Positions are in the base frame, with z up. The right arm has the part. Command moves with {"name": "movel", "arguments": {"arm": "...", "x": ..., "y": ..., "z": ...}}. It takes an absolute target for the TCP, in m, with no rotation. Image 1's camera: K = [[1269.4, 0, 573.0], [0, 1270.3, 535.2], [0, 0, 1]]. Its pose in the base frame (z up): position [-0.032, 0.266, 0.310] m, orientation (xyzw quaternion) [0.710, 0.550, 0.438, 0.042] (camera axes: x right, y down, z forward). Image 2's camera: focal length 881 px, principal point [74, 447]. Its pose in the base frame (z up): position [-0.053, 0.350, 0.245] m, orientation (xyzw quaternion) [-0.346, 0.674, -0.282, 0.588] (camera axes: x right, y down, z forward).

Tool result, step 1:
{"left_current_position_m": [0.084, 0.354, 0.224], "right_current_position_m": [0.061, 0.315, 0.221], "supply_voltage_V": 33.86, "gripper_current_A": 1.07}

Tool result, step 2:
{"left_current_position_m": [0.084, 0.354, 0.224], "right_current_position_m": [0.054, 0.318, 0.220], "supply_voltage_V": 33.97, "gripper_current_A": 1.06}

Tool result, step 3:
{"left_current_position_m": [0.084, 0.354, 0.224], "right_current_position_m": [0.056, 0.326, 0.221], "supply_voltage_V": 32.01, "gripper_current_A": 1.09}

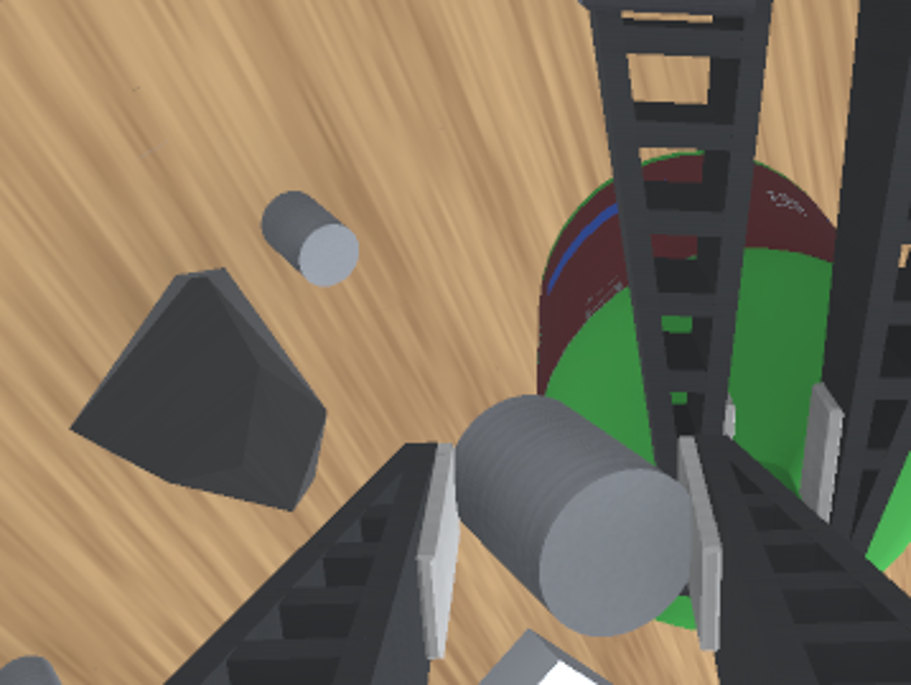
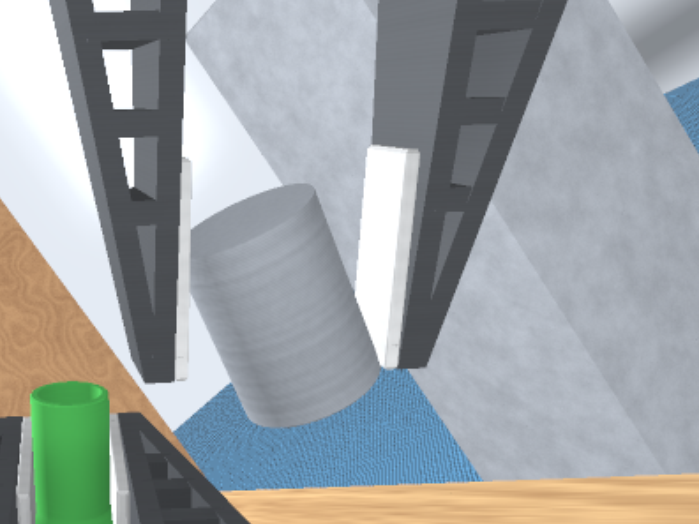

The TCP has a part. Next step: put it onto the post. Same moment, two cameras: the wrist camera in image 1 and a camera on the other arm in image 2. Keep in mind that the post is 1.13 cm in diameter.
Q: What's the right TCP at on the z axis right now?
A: 0.221 m
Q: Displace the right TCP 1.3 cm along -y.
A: {"name": "movel", "arguments": {"arm": "right", "x": 0.056, "y": 0.313, "z": 0.221}}
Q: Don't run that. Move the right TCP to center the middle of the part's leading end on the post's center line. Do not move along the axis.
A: {"name": "movel", "arguments": {"arm": "right", "x": 0.071, "y": 0.349, "z": 0.241}}
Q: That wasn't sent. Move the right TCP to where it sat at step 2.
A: {"name": "movel", "arguments": {"arm": "right", "x": 0.054, "y": 0.318, "z": 0.220}}
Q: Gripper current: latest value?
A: 1.09 A
